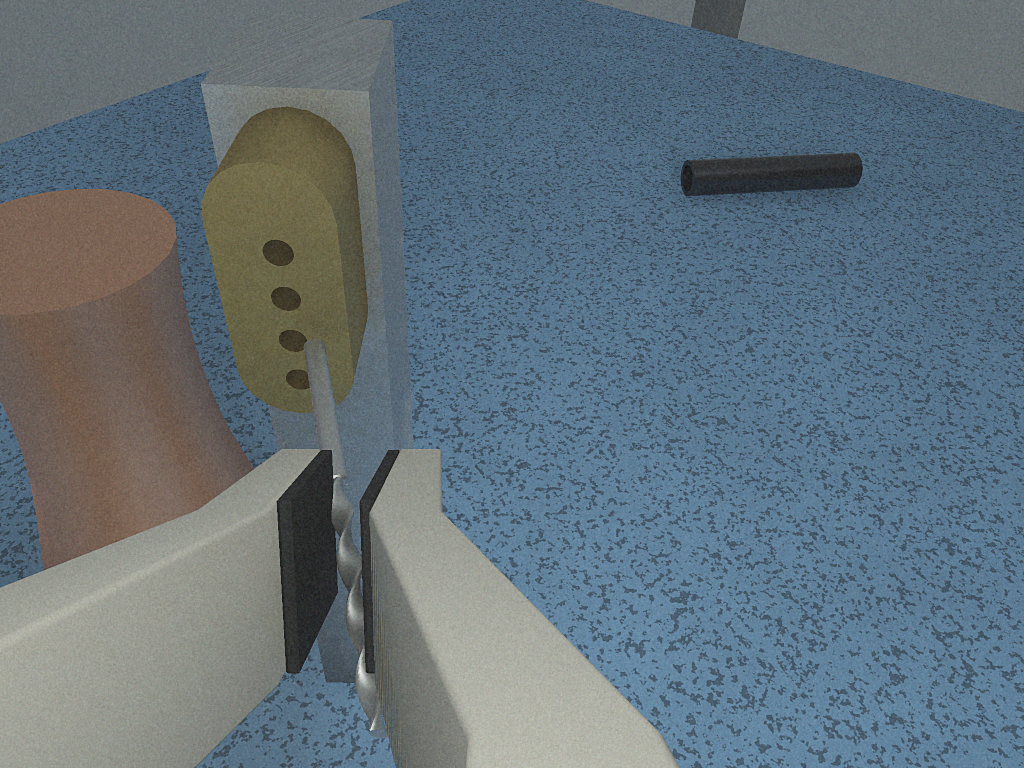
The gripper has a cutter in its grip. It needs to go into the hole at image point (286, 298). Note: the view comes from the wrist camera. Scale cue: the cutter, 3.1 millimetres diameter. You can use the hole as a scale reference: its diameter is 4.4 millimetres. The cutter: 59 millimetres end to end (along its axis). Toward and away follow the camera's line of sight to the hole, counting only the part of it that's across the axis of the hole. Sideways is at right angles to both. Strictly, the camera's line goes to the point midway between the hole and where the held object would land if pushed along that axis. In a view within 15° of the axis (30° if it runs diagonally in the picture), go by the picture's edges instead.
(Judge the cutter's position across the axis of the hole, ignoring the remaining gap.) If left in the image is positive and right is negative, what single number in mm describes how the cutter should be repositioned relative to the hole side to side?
+5.8 mm
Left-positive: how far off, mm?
-5.8 mm
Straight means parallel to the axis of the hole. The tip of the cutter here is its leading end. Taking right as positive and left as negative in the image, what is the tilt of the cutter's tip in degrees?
-17°
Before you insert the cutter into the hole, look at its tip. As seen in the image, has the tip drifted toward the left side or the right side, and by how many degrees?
The left side, 17 degrees
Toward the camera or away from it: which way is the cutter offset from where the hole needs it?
Away
